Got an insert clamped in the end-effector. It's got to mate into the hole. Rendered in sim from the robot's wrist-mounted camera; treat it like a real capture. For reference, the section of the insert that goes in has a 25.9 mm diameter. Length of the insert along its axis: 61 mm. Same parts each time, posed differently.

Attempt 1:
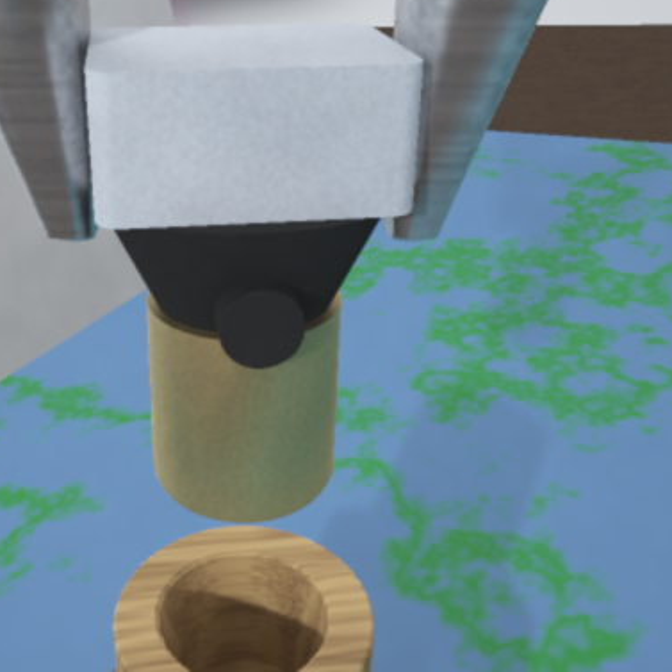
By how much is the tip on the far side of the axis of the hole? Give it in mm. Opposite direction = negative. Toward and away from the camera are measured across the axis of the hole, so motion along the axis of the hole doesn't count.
0
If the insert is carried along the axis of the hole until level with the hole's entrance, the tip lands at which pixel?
(243, 611)
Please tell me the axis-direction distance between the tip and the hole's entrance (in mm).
27 mm

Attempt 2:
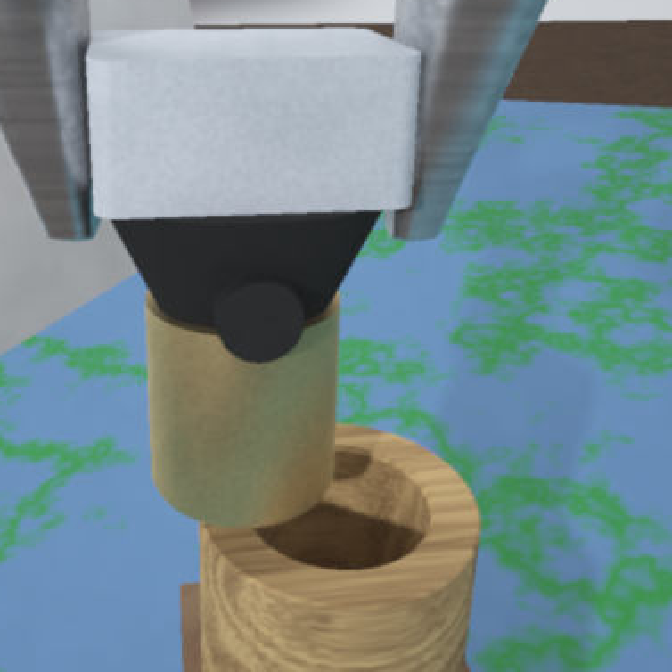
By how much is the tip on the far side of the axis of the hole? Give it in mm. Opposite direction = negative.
-1
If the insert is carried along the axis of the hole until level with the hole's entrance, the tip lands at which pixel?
(242, 501)
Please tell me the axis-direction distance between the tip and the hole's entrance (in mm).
5 mm

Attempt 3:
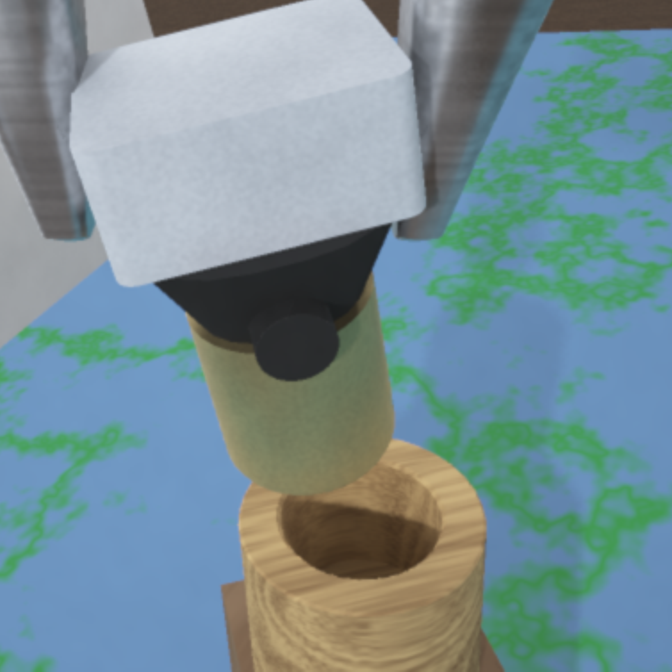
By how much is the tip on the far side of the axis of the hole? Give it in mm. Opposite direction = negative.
-4
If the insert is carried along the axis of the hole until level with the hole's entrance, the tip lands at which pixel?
(316, 530)
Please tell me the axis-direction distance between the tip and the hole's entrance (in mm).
21 mm

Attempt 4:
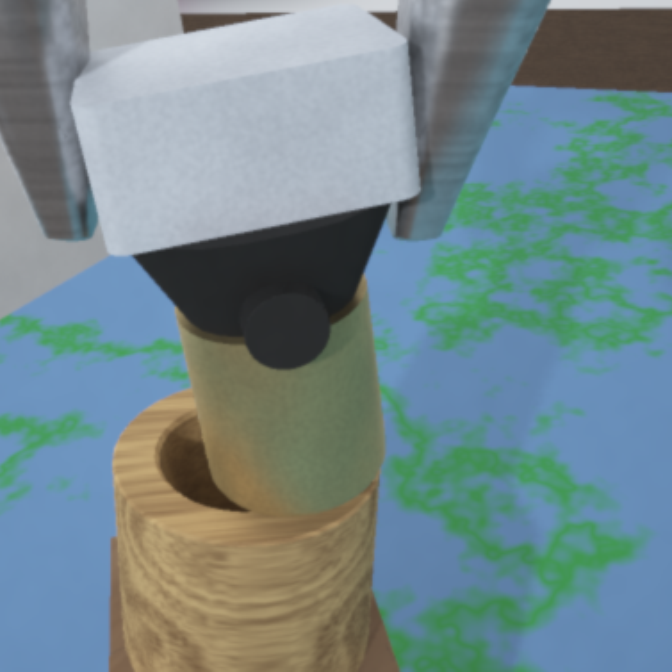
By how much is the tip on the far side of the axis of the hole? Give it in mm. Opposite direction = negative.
-4
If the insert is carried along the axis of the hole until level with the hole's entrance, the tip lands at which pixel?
(297, 469)
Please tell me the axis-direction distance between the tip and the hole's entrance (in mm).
2 mm
